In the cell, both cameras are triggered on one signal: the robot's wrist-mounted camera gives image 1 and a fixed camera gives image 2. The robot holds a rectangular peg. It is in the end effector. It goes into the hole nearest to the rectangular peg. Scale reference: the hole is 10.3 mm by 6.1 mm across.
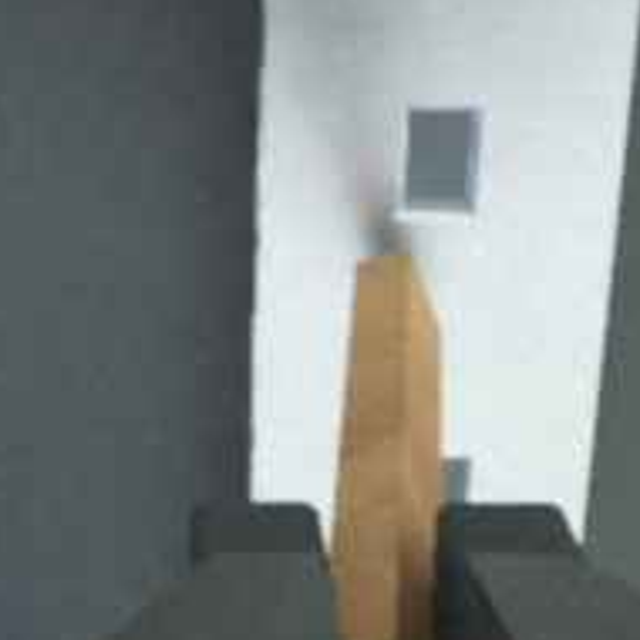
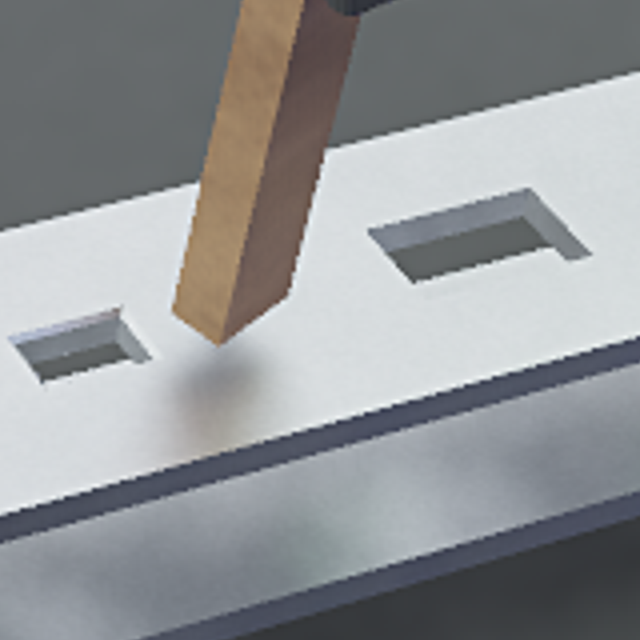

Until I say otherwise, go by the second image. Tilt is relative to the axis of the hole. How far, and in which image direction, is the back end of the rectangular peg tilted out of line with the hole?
3° to the right

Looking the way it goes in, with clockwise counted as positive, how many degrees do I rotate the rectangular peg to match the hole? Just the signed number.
+22

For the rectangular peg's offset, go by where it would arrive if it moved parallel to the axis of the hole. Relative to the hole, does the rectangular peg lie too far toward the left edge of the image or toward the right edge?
It lies too far toward the right edge.

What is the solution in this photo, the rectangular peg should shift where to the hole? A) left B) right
A

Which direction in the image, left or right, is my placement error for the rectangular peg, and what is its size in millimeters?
Right, 11.7 mm

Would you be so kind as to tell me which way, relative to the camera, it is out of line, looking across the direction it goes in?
Away from the camera

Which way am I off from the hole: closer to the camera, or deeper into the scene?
Deeper into the scene.

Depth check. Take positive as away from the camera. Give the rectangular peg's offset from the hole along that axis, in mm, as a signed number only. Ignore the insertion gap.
+4.0

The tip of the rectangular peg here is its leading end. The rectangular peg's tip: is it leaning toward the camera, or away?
away

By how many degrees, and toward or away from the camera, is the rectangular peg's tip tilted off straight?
4 degrees, away from the camera.
